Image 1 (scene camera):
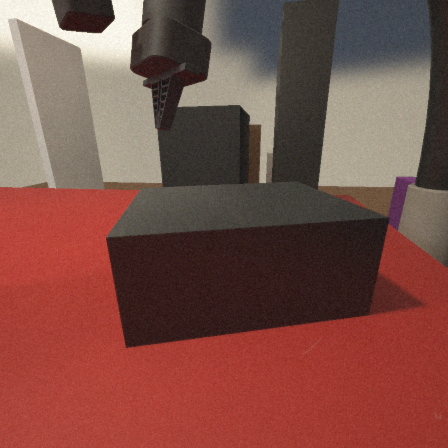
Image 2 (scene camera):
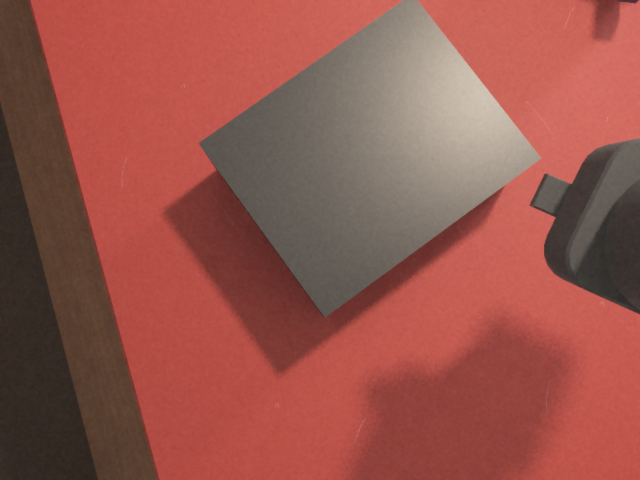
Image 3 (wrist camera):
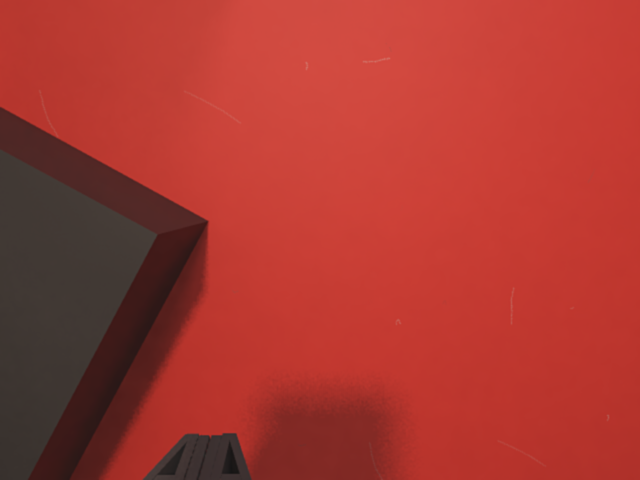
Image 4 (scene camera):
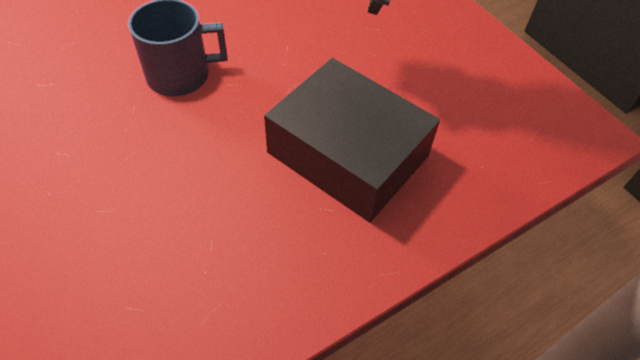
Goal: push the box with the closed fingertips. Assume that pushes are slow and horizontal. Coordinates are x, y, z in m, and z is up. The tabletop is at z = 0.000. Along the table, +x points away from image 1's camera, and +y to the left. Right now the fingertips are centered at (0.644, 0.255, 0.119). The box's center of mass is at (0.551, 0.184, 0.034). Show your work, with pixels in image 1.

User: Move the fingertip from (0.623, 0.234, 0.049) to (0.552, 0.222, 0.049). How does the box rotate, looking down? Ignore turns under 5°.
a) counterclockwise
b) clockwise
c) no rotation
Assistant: Center of mass: (235, 240)
Path: (184, 200) to (186, 222)
Looking along the push, its line passes 0.037 m right of the center of mass.
Pushing on the right turns it counterclockwise.
Answer: a
